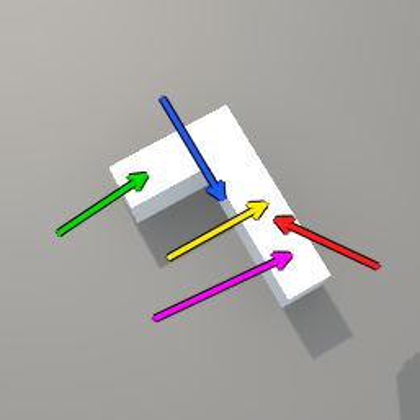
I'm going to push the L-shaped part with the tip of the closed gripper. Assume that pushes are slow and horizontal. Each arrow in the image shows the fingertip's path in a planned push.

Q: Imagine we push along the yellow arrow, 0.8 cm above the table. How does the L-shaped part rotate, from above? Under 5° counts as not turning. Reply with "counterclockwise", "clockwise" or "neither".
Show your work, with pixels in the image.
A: The push goes from (169, 257) to (264, 204).
In the image, it goes mostly right.
The center of mass is at (226, 198).
The push's line passes below the center of mass.
Pushing right, below the center of mass, turns it counterclockwise.
Answer: counterclockwise
